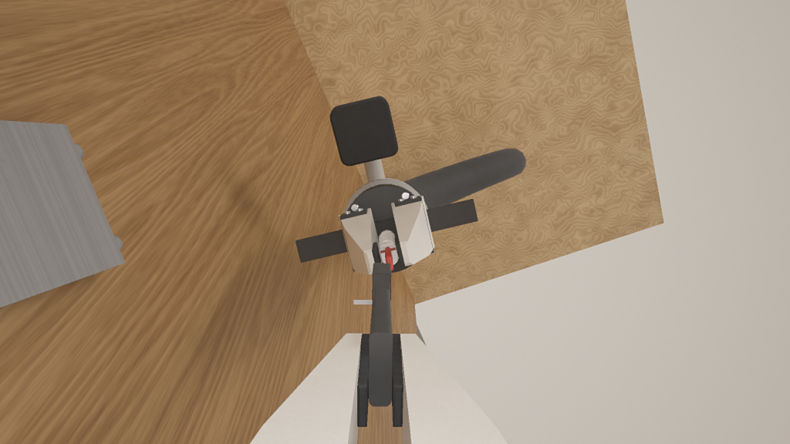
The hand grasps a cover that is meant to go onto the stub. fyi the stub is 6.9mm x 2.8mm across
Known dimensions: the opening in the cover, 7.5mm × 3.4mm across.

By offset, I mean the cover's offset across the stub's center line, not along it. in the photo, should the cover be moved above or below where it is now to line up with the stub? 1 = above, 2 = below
1
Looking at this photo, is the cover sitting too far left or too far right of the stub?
It's sitting too far left.
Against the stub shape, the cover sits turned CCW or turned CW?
CW
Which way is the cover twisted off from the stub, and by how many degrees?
Clockwise, 14°
